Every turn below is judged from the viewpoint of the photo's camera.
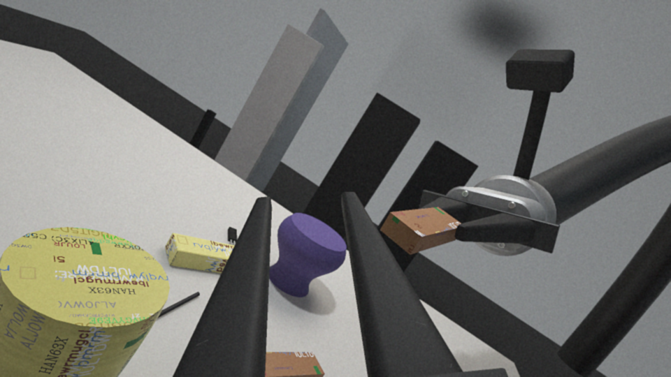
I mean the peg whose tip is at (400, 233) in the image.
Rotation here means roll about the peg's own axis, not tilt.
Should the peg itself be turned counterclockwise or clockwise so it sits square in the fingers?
Counterclockwise
